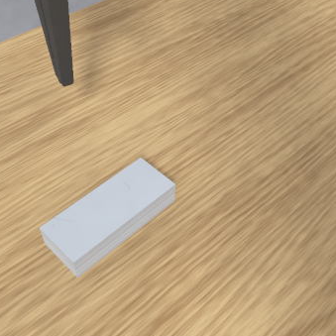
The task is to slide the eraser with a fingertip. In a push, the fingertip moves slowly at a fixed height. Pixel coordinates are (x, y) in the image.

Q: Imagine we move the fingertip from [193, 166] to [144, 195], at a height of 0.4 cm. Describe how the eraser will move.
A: It slides along with almost no turn.
